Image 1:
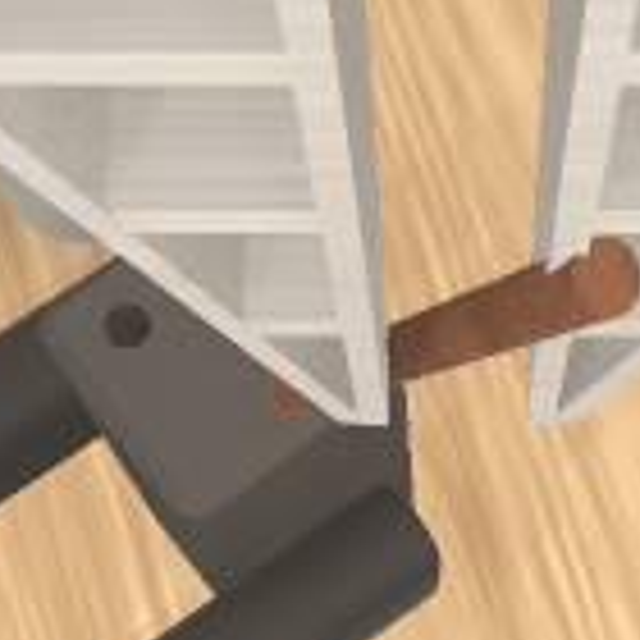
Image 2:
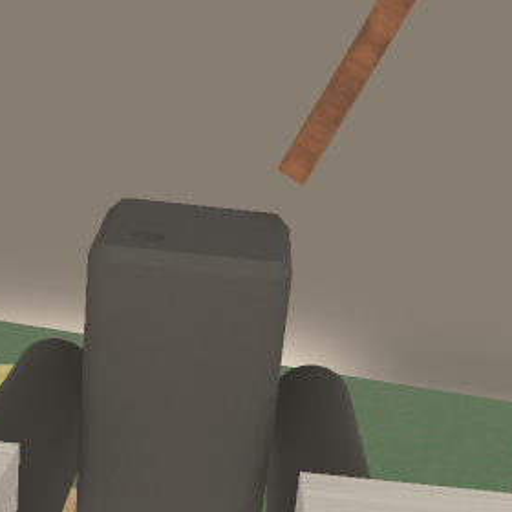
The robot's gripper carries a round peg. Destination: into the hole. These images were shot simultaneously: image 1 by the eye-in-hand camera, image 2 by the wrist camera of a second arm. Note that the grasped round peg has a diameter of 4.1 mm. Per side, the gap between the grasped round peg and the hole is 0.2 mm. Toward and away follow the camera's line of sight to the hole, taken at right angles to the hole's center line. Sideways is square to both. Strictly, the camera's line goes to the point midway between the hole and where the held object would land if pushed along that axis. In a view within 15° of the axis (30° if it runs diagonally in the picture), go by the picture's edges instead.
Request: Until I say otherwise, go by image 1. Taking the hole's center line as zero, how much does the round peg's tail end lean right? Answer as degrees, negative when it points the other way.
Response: +14
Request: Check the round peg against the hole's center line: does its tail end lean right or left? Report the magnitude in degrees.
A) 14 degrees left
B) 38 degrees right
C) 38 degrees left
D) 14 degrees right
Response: D
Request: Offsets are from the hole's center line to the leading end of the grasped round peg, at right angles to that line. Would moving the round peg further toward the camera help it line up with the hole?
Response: No
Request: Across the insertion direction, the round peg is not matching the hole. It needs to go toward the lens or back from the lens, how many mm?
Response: Back from the lens, 14.9 mm.
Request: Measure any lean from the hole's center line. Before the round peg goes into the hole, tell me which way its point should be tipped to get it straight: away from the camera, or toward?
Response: Toward
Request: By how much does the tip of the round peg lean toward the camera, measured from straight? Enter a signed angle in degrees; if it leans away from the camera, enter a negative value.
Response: -23°
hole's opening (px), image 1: [127, 325]
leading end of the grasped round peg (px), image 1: [288, 393]
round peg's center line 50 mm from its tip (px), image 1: [519, 309]
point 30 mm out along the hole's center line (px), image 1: [42, 153]
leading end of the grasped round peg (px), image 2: [290, 176]
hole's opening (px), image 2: [147, 236]
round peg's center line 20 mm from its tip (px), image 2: [374, 37]
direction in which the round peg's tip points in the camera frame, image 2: [-0.52, 0.82, 0.26]
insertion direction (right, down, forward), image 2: [-0.10, 0.90, 0.43]
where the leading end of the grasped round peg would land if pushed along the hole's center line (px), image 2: [283, 235]
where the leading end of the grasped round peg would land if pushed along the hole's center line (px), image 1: [297, 425]
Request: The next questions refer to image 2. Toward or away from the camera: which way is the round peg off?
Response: Away from the camera
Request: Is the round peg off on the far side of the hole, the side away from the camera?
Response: Yes
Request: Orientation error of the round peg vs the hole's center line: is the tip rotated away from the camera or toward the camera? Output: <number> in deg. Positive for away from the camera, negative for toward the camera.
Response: -8
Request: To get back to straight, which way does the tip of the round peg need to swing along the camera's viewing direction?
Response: Away from the camera
